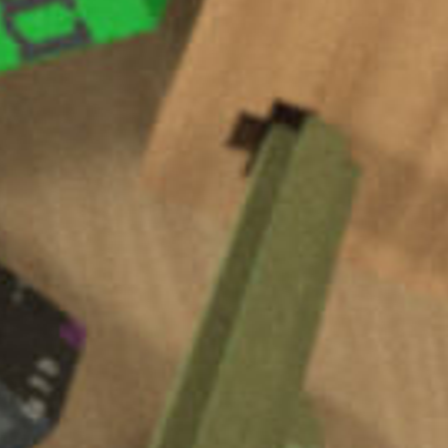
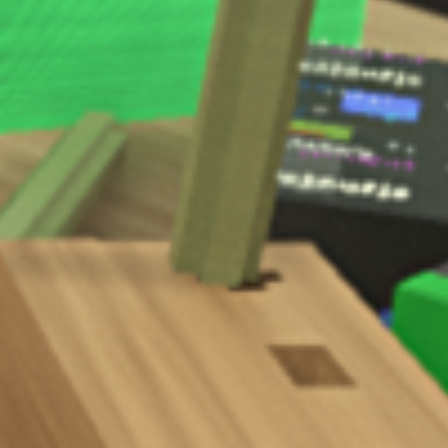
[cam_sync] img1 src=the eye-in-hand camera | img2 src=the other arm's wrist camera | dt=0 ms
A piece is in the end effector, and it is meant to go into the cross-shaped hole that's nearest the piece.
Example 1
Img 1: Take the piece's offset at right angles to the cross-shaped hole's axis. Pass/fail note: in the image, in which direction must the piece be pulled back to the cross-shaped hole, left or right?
Left

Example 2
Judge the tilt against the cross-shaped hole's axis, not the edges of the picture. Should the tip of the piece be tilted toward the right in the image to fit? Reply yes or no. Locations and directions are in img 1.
no

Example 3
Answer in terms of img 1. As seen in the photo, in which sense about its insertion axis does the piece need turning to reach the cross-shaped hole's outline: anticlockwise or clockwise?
anticlockwise

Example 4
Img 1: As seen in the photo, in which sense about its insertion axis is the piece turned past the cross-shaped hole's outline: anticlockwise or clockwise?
clockwise
